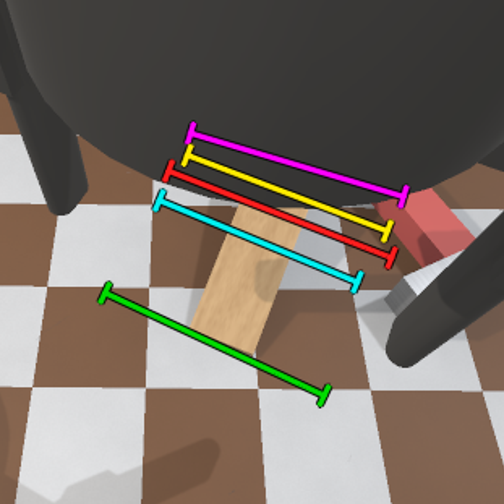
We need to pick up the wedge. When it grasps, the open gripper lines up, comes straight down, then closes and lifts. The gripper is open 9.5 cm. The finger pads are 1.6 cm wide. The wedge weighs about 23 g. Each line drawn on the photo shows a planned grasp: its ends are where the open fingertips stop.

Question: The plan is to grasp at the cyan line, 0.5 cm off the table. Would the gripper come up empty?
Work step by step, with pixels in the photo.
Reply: Open fingertips: (159, 200) and (357, 282)
Way in: clear.
The fingers overlap it by 1.7 cm from their tips.
Width at the pads: 2.7 cm
Once gripped, the pads press on it head-on.
Weight: about 23 g
Center of mass: (264, 232), 0.2 cm horizontally from the middle of where it's gripped
The pads can hold that.
Answer: No.
